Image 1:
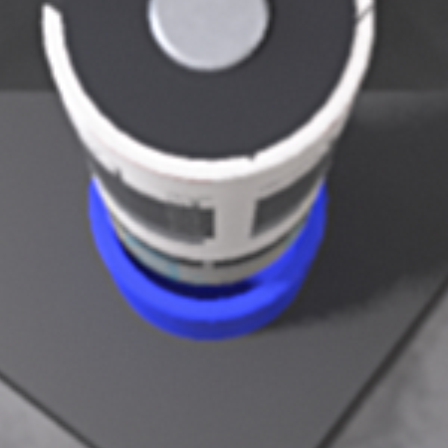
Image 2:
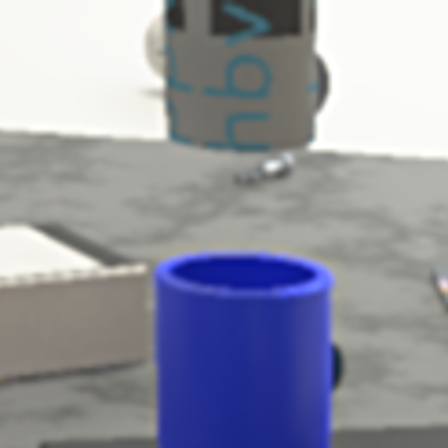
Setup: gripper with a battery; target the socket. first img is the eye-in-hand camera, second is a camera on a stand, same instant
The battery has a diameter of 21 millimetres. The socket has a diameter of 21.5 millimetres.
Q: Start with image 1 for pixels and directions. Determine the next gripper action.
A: It's lined up and straight, so guide it straight in.
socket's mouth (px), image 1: [208, 202]
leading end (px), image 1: [209, 178]
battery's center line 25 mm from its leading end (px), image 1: [209, 134]
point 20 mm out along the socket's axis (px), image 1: [208, 174]
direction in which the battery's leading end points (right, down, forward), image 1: [0.00, 0.04, 1.00]
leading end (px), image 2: [241, 138]
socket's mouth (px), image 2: [243, 272]
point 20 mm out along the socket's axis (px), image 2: [242, 128]
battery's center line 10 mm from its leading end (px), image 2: [240, 63]
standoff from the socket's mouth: 1.85 cm
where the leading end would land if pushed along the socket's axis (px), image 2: [242, 272]
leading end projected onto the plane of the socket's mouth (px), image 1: [209, 203]
